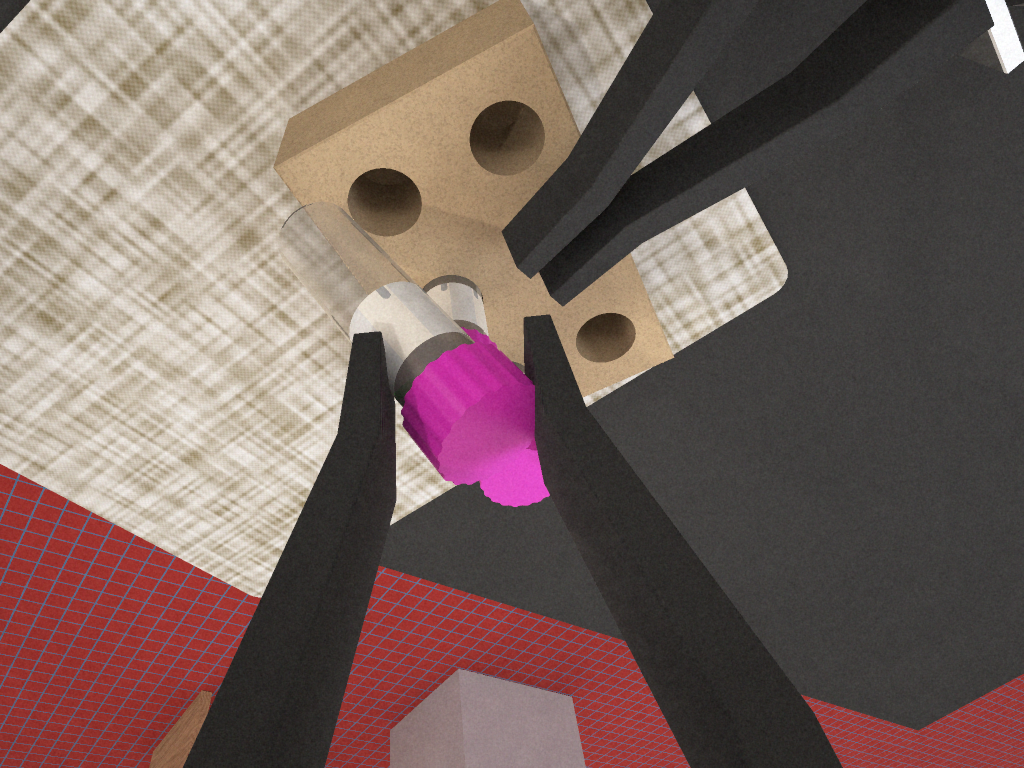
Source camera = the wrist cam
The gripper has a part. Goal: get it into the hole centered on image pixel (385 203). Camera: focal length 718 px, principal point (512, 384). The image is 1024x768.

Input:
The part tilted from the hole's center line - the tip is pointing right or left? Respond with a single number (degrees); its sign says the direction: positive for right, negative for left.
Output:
-29
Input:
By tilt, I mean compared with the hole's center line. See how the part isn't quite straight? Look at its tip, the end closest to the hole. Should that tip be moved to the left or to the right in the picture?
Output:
Right
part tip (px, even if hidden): (314, 236)
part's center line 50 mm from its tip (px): (406, 338)
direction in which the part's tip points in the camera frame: [-0.58, -0.59, 0.56]
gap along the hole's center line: 23.1 mm
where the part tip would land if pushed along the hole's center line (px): (321, 199)
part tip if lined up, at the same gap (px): (384, 240)
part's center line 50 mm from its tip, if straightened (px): (295, 345)
